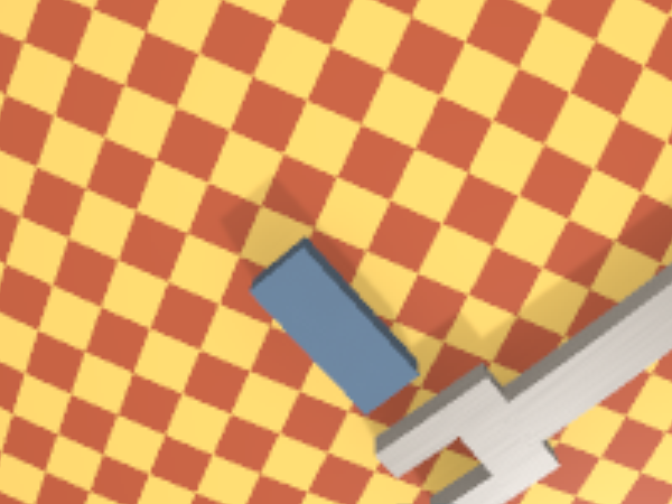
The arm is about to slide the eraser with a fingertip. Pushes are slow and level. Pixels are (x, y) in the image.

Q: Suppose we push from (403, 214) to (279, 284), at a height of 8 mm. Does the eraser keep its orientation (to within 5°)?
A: No.
